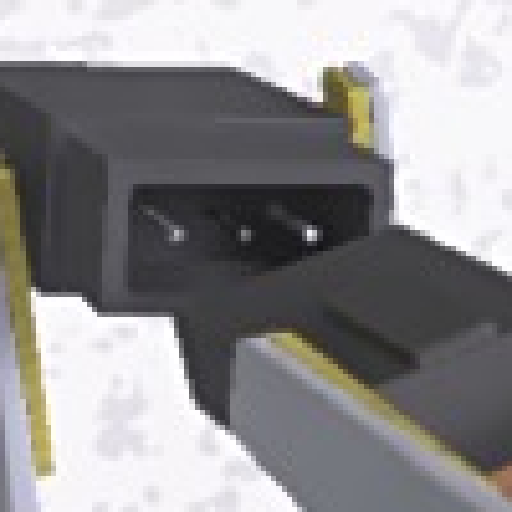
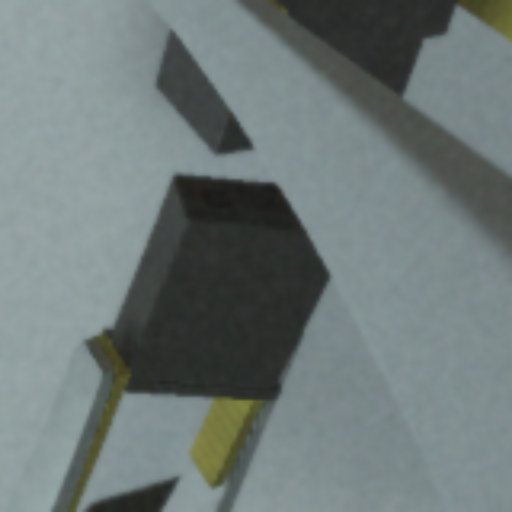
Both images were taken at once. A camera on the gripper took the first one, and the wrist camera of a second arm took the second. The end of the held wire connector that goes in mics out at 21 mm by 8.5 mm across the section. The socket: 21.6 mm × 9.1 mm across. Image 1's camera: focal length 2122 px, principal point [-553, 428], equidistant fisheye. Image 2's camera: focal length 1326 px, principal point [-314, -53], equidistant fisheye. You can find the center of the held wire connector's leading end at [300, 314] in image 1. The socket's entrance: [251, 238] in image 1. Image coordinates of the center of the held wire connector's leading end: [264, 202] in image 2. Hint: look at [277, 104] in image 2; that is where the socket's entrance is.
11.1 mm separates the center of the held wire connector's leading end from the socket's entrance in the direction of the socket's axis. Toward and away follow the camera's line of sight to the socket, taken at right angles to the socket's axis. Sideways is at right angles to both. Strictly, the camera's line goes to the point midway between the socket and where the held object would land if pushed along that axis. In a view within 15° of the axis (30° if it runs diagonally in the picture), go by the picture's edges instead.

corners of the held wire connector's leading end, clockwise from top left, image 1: [167, 309], [404, 219], [426, 319], [192, 411]
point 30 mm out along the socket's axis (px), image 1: [403, 337]
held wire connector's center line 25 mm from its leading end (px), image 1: [454, 407]
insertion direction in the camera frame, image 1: [0.00, -0.31, 0.95]
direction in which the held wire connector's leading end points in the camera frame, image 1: [-0.05, -0.29, 0.95]
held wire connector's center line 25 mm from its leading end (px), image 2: [193, 359]
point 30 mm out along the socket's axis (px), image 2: [204, 304]
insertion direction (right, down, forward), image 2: [0.05, -0.87, -0.48]
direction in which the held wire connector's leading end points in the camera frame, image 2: [0.10, -0.87, -0.48]
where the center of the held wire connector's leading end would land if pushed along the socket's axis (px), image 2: [292, 122]
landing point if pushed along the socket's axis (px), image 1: [250, 279]
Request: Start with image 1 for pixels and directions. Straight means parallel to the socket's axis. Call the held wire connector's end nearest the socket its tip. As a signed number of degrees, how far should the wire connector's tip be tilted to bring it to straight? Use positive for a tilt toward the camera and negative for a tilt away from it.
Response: -2°
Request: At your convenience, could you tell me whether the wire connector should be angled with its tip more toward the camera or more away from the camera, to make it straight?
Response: Away
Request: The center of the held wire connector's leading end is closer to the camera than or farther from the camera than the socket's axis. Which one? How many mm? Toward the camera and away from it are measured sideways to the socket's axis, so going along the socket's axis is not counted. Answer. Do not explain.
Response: farther, 1.9 mm
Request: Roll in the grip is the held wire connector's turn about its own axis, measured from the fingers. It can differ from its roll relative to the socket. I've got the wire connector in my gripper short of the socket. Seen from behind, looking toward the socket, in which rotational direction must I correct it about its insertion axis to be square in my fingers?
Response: Clockwise
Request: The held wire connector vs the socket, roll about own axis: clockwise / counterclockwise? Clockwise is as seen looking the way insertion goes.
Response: counterclockwise
